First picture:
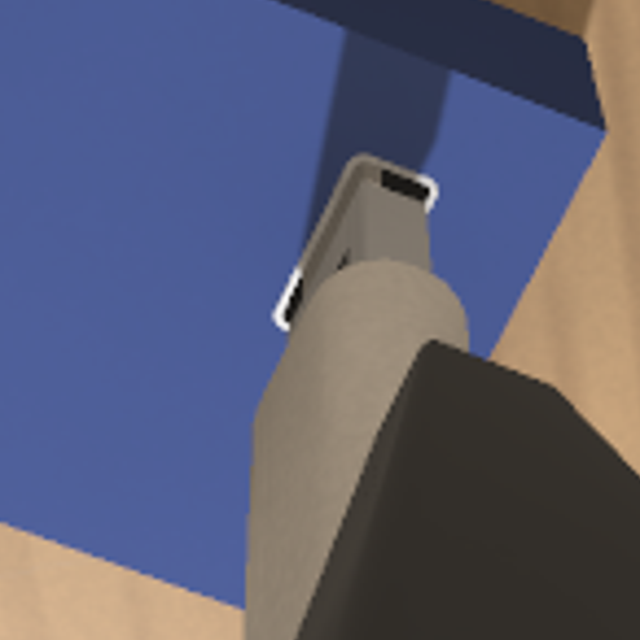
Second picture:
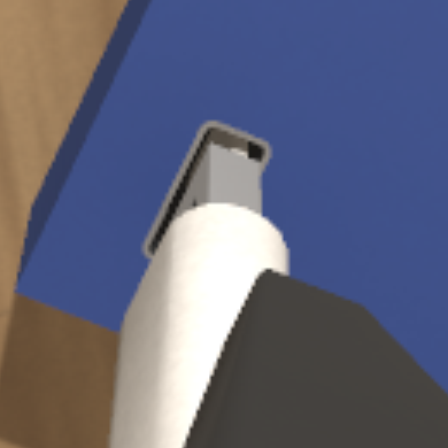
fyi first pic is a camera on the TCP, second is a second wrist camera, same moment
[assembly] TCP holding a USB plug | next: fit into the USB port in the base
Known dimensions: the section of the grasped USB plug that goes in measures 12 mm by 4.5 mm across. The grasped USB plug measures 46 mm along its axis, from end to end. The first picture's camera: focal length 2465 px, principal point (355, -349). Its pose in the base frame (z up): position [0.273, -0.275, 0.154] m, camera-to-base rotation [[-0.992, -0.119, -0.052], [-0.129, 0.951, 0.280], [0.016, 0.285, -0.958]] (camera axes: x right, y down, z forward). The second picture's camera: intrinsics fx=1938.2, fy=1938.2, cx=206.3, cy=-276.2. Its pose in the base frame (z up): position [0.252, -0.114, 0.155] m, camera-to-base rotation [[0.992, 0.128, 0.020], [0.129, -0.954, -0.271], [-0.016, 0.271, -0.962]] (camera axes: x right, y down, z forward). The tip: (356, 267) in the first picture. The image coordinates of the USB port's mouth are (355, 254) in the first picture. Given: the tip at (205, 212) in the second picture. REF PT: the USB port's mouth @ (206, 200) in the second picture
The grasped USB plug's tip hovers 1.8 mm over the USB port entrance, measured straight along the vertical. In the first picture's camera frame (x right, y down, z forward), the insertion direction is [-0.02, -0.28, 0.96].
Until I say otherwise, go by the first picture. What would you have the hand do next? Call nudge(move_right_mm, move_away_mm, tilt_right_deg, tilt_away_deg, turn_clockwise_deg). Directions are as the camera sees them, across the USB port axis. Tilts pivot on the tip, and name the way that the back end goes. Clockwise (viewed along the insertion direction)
nudge(0.0, 0.1, 0, 0, 0)
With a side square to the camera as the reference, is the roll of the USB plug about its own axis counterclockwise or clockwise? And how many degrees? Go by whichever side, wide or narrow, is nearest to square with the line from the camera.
25.2° clockwise
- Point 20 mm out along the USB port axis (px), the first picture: (361, 438)
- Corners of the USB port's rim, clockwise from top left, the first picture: (358, 158), (433, 187), (352, 347), (278, 319)
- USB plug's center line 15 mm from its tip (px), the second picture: (202, 317)
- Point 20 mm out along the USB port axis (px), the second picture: (201, 342)
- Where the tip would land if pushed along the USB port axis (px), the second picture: (205, 201)
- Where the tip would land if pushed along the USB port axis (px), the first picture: (356, 253)
